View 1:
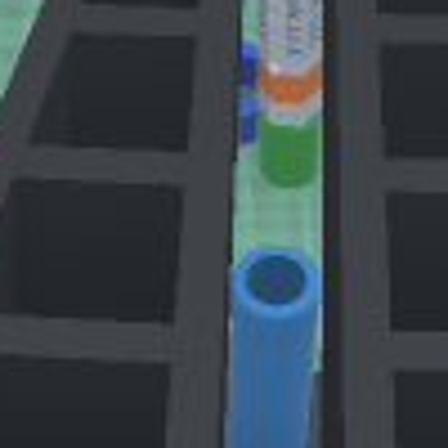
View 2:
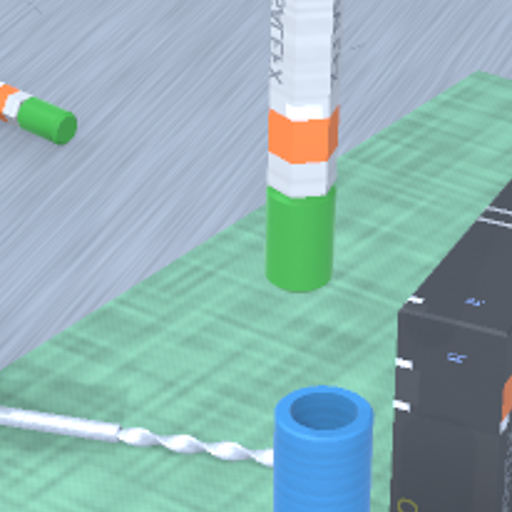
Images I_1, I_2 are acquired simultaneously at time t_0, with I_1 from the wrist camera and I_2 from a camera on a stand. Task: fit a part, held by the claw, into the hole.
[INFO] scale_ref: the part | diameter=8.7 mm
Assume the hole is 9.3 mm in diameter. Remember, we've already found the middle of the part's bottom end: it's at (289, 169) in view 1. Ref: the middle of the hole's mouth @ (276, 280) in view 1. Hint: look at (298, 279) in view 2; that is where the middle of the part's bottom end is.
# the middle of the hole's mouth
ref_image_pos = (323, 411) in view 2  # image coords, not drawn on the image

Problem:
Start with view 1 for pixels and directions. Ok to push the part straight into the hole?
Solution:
Not yet. Shift the part 0.9 mm left and 4.5 mm towards the camera. Then push it straight in.
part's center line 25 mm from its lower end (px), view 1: (290, 51)
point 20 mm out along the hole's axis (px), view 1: (280, 201)
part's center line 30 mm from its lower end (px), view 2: (305, 65)
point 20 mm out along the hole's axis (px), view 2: (326, 281)
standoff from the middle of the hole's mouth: 21.8 mm
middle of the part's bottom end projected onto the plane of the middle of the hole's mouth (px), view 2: (296, 422)
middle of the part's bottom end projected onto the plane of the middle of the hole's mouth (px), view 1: (283, 255)
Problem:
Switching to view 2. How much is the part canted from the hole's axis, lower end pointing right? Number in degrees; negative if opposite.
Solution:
-1
